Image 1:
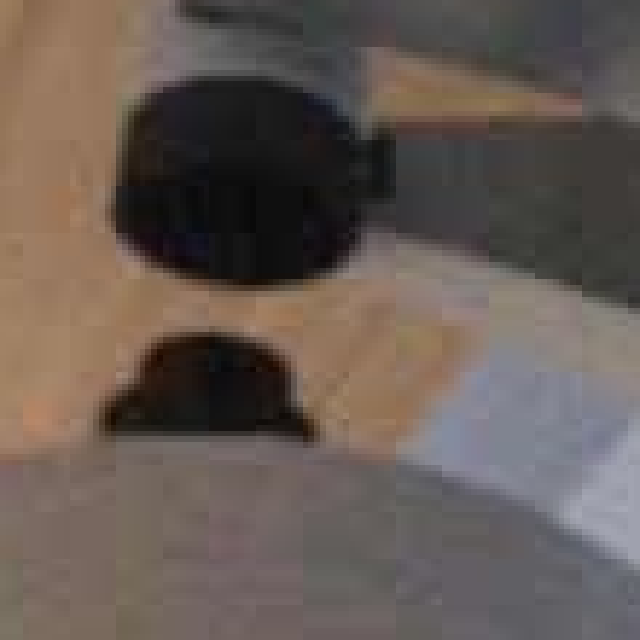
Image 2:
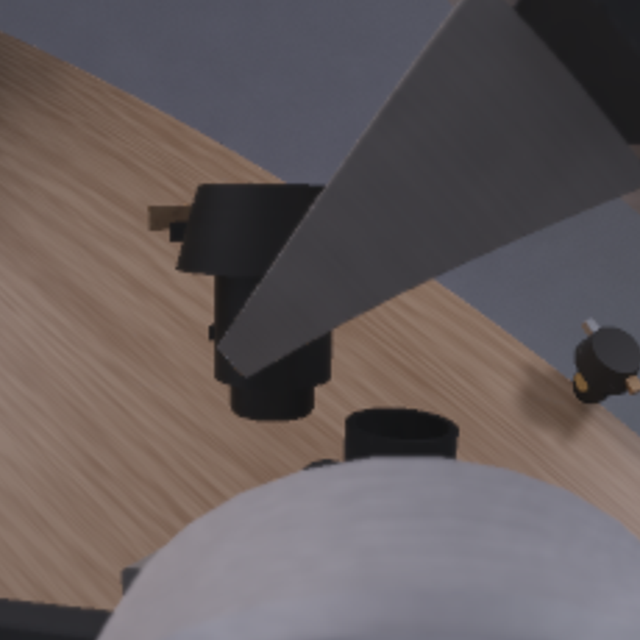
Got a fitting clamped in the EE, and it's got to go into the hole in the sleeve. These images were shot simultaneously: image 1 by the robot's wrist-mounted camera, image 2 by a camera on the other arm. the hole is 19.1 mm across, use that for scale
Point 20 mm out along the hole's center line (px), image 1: (214, 425)
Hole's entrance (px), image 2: (402, 423)
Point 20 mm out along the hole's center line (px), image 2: (410, 324)
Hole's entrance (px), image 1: (236, 224)
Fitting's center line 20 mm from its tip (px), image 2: (274, 311)
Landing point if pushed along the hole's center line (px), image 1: (217, 360)
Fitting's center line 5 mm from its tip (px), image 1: (211, 411)
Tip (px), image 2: (272, 409)
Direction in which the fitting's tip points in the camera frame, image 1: [0.14, -0.92, 0.36]
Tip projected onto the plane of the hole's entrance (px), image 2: (272, 414)
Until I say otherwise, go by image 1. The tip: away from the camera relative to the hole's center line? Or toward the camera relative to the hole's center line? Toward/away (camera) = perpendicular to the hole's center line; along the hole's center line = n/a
Away
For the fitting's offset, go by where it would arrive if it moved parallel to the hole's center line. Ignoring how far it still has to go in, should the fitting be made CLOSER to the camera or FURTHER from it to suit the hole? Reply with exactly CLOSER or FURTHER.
CLOSER
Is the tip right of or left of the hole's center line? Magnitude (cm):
0.04 cm left
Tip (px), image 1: (216, 369)
